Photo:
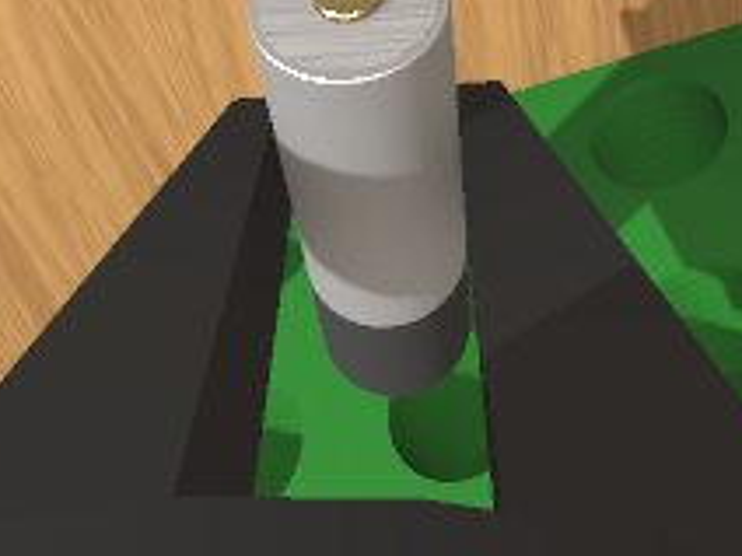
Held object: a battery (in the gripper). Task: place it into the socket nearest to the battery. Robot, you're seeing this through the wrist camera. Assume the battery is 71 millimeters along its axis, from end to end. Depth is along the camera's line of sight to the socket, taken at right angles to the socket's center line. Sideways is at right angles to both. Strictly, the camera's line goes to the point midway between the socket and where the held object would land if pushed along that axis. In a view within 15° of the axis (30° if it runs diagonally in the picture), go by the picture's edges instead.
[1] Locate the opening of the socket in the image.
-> (460, 399)
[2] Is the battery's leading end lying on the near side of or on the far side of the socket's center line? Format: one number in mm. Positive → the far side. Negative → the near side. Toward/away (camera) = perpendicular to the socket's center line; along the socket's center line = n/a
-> +7
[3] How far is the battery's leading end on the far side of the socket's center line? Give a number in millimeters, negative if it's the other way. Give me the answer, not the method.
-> +7
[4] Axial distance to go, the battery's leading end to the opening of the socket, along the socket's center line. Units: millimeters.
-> 13 mm
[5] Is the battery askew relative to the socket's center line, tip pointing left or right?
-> Left
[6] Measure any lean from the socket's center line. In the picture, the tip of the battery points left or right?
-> left
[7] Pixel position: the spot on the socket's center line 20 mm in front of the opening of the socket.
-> (404, 324)
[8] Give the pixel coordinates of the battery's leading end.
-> (396, 322)
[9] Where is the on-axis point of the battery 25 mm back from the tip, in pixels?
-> (382, 229)
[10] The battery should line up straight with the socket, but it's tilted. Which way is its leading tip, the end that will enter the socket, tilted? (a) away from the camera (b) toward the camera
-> a
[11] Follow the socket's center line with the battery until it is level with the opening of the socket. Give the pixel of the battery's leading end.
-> (432, 368)
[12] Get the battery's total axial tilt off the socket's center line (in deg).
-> 20.7 deg
